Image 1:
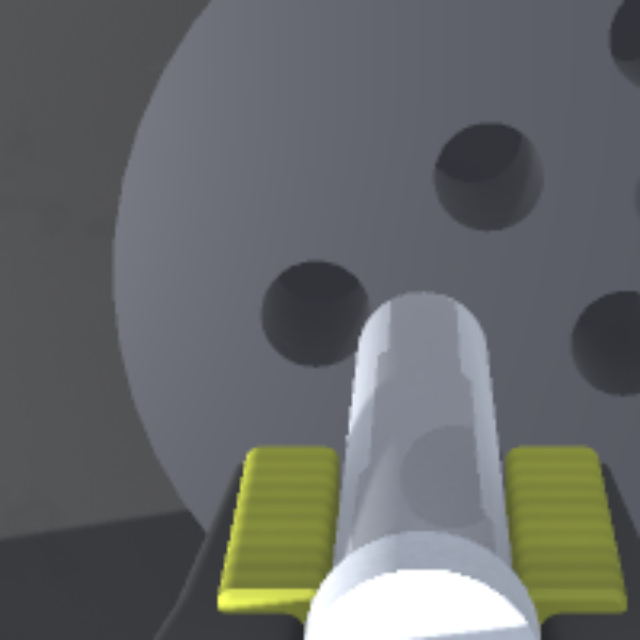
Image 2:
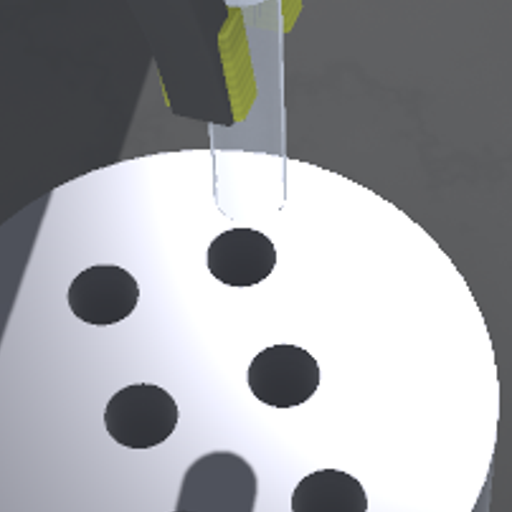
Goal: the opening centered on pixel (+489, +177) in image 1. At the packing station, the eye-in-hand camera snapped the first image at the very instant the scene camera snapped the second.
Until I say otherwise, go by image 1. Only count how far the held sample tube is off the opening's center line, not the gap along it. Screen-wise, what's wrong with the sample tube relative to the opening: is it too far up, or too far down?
It's too far down on the screen.

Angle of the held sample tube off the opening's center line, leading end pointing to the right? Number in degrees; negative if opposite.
2.2

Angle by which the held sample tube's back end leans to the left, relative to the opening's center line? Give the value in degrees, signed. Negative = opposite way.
2.2

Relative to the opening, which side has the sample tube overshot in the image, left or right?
Left

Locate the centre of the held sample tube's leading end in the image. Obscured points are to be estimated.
(422, 351)

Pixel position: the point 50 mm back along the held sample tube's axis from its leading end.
(422, 584)

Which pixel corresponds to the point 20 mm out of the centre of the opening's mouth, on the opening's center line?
(503, 215)

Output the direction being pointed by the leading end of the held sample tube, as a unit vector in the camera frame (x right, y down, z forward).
[0.00, -0.16, 0.99]

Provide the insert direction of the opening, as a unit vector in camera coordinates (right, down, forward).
[-0.04, -0.15, 0.99]

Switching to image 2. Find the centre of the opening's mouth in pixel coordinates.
(283, 375)

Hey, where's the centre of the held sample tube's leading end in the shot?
(250, 197)

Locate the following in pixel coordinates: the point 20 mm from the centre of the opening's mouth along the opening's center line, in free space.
(281, 316)

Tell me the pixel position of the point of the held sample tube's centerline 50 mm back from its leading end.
(241, 4)

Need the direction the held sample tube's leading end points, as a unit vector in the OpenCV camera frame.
[0.02, 0.67, 0.74]

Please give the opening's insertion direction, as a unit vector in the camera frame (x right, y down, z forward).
[0.02, 0.64, 0.77]

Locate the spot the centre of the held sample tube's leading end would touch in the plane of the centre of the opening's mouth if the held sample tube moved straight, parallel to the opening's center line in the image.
(256, 317)

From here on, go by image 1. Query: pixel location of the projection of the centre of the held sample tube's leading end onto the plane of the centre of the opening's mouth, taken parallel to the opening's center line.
(409, 252)
